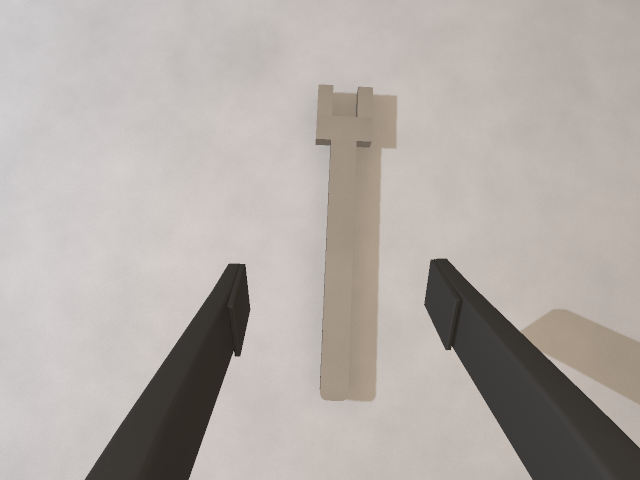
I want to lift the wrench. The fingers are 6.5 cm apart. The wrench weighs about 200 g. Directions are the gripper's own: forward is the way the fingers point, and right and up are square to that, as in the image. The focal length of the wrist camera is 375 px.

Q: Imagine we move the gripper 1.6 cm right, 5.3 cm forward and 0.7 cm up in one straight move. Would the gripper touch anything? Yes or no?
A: No

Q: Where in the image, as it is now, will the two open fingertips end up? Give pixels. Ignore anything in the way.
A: (295, 211) and (429, 208)

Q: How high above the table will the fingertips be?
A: 3.8 cm
